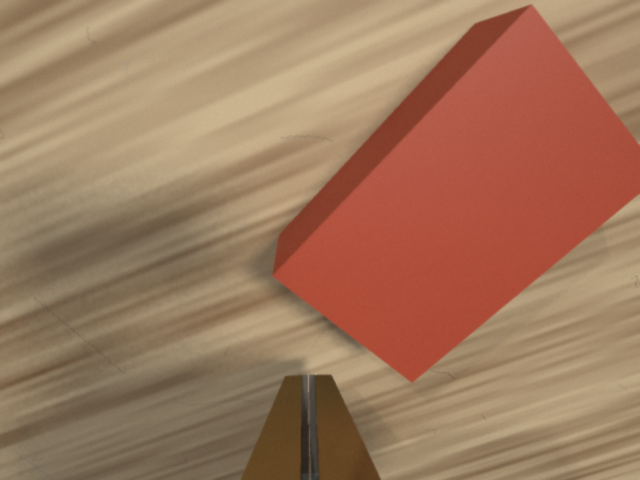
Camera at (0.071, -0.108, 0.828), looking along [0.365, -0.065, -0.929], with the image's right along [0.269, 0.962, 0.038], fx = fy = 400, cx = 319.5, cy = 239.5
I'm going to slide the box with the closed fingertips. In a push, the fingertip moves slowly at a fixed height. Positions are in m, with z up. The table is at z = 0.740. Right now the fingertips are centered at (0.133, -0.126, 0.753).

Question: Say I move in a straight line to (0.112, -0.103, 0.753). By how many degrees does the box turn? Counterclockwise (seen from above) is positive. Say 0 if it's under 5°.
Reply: 0

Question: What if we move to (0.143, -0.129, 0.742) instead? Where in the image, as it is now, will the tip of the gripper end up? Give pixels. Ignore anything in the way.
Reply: (306, 381)

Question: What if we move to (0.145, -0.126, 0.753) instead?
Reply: (321, 415)

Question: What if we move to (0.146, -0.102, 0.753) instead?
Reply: (416, 397)
